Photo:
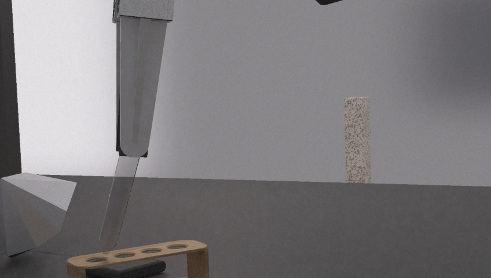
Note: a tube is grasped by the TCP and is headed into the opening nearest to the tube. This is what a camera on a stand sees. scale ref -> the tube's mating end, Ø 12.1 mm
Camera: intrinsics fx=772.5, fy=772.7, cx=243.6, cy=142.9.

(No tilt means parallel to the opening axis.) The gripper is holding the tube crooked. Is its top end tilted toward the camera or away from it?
toward

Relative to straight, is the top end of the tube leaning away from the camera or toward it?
It leans 33 degrees toward the camera.

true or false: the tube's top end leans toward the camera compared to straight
true

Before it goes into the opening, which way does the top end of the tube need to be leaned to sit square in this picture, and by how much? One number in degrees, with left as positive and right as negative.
12°

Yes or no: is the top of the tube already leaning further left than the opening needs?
no

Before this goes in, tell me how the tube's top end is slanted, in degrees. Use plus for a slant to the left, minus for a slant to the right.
-12°

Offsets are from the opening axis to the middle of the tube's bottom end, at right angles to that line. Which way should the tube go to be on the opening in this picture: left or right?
left

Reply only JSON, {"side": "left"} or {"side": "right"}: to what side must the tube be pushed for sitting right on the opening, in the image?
{"side": "left"}

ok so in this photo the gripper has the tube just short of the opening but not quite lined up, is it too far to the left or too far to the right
too far to the right
